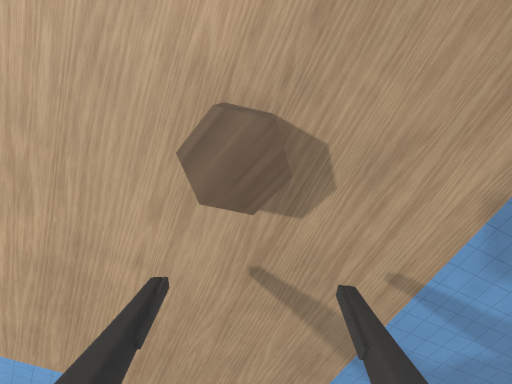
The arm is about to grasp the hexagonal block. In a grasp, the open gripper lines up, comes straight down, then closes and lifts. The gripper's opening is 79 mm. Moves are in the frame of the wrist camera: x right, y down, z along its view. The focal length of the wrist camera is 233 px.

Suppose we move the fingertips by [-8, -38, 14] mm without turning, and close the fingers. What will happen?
A finger catches its edge, and pushes it aside.

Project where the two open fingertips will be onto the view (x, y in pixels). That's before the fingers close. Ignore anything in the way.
[163, 200] and [311, 206]
